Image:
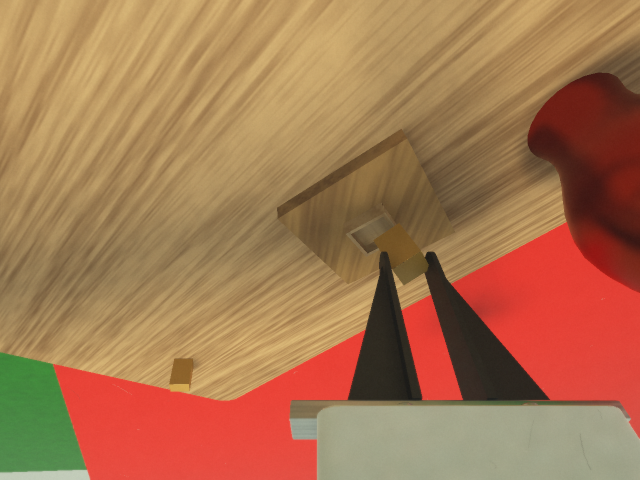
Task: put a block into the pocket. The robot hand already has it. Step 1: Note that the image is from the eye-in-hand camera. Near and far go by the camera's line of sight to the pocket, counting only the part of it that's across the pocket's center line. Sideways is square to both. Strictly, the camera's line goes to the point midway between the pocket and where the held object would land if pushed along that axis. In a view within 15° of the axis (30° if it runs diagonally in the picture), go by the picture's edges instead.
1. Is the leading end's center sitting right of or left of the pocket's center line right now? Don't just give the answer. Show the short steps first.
Leading end at (391, 240), pocket at (375, 236)
Gap along the axis ≈ 7.7 mm
Pushed straight in, it lands at (387, 229)
Its miss has a component of 14.1 px right
Scale that way ≈ 1.97 px/mm
Offset = 14.1 / 1.97 = 7.2 mm
Final answer: Right
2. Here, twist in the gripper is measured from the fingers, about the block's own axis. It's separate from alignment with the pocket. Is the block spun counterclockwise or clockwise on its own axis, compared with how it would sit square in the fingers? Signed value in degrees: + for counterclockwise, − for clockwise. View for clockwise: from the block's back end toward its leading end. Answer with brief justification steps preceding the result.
Across its leading end, its midline runs from (379, 248) to (404, 231)
Square in the fingers, that would run from (377, 242) to (405, 237)
So it's rolled about 32° counterclockwise
Final answer: 32
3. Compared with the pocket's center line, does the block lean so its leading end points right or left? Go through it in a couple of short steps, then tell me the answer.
Leading end at (391, 240)
20 mm back along its center line: (410, 266)
If it were straight, that would be at (402, 270)
The difference has a component of 8.4 px right
At about 2.25 px/mm, that's 8.4 / 2.25 = 3.7 mm
Its back end leans asin(3.7 / 20) = 11° that way, so its leading end points left
Final answer: Left
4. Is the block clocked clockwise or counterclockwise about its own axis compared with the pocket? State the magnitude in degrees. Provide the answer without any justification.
Clockwise, 3°
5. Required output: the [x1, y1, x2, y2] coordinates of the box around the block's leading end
[373, 222, 409, 256]
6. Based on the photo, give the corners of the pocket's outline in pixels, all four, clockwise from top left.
(350, 234), (383, 216), (398, 237), (367, 253)
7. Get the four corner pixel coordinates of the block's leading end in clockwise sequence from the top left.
(373, 240), (399, 222), (409, 240), (384, 256)
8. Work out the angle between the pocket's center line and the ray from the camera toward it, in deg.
46°
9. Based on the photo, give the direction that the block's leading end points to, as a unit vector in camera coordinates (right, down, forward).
[-0.26, -0.63, 0.73]
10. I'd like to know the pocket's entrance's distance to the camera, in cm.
17.5 cm
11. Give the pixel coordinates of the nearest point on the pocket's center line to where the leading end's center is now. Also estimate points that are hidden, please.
(378, 246)
